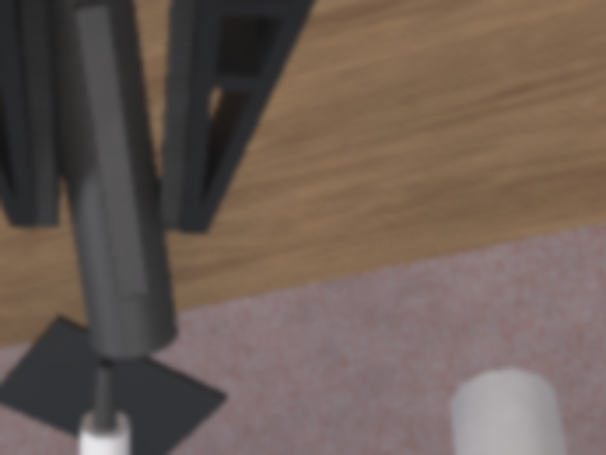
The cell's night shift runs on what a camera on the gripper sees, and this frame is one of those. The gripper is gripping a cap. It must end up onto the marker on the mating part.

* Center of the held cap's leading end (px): (135, 339)
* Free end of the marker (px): (106, 363)
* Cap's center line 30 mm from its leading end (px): (97, 87)
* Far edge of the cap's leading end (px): (136, 321)
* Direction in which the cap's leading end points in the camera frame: [0.13, 0.87, 0.48]
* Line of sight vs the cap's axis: 65.1°
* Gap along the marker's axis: 3 mm
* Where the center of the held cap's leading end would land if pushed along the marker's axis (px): (134, 357)
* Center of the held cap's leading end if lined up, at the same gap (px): (106, 346)
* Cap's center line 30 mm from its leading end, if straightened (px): (142, 108)

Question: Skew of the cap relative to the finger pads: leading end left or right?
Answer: Right

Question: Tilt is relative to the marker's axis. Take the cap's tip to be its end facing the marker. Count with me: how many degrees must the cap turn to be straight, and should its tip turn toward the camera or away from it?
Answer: 12.5 degrees, away from the camera.

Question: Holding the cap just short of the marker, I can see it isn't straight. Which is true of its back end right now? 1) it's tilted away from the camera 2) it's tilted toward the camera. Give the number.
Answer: 1

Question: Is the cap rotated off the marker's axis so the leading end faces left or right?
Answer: Right

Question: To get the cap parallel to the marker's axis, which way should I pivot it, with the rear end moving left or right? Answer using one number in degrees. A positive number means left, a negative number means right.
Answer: -9.2

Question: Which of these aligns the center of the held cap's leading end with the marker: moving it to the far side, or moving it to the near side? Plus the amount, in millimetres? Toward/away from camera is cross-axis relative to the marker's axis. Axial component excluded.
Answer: Near side, 1 mm

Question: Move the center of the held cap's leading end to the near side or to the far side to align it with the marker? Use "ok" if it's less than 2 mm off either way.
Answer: ok
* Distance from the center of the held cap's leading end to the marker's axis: 4 mm
